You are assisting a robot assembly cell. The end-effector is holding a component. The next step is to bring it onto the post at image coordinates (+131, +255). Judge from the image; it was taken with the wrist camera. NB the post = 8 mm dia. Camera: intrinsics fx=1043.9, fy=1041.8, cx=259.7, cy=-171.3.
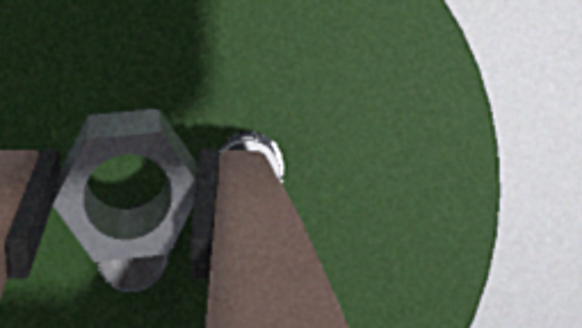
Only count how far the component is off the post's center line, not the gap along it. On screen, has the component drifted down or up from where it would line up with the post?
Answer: Up
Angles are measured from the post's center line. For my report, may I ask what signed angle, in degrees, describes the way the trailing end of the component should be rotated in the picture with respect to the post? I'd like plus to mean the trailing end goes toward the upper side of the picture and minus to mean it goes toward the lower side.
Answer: +17°
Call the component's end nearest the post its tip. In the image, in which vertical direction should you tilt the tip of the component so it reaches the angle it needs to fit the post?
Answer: Down
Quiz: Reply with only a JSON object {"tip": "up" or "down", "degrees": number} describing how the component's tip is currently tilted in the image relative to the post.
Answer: {"tip": "up", "degrees": 17}
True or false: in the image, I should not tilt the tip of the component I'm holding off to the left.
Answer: True
